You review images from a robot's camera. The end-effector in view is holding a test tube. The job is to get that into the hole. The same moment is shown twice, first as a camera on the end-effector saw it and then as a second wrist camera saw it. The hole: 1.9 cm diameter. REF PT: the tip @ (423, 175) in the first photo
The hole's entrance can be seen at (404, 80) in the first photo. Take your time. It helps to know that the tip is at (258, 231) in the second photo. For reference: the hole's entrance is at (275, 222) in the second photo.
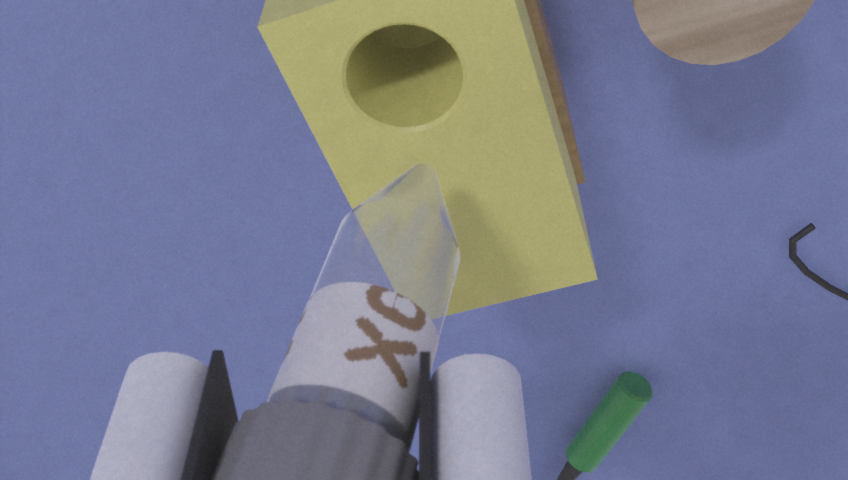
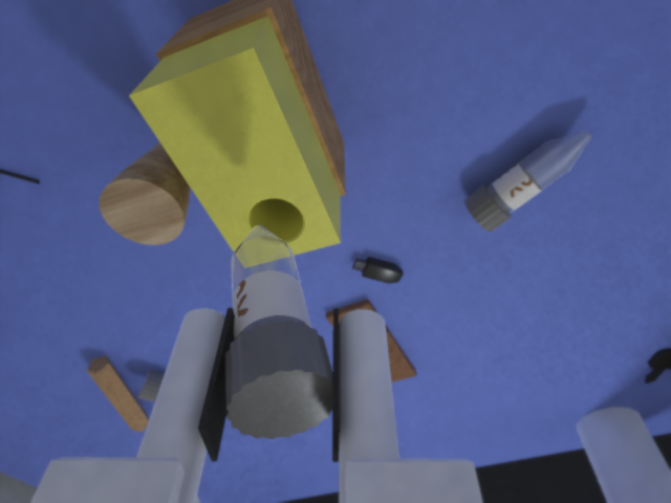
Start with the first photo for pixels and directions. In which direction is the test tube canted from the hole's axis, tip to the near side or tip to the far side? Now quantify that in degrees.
Near side, 5°
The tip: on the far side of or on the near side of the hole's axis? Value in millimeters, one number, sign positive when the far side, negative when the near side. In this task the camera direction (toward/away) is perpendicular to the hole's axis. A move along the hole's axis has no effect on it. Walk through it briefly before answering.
The first photo: tip at (423, 175), hole at (404, 80)
The second photo: tip at (258, 231), hole at (275, 222)
Let g be the gap along the axis, d the offset away from the first photo's camera, and s the offset to the right in the first photo
s ≈ 3.3 mm
In the first photo it looks 14.3 mm out along the axis: 0.51 g + 0.86 d - 0.02 s = 14.3
In the second photo it looks 3.7 mm out along the axis: 0.62 g - 0.77 d + 0.15 s = 3.7
Solving: g = 14.9 mm, d = 7.9 mm
So: 7.9
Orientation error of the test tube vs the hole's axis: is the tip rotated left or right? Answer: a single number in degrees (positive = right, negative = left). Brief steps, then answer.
Tip at (423, 175)
50 mm back along its center line: (327, 456)
If it were straight, that would be at (422, 447)
The difference has a component of 95.6 px left
At about 8.89 px/mm, that's 95.6 / 8.89 = 10.8 mm
Its tail end leans asin(10.8 / 50) = 12° that way, so its tip points right
So: 12
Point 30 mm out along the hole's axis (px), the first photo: (400, 195)
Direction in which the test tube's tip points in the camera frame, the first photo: [0.22, -0.70, 0.68]
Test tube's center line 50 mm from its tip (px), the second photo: (276, 356)
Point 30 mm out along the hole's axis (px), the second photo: (265, 284)
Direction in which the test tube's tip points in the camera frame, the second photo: [-0.22, -0.59, 0.78]
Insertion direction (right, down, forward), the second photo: [0.00, -0.66, 0.75]
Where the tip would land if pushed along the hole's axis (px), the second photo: (264, 203)
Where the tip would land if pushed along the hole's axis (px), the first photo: (423, 121)
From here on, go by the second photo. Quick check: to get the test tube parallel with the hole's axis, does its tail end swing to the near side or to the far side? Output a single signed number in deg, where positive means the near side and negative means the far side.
-7
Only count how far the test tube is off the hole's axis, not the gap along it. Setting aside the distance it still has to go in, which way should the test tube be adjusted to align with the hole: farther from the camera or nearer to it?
Farther
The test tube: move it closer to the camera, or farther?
Farther
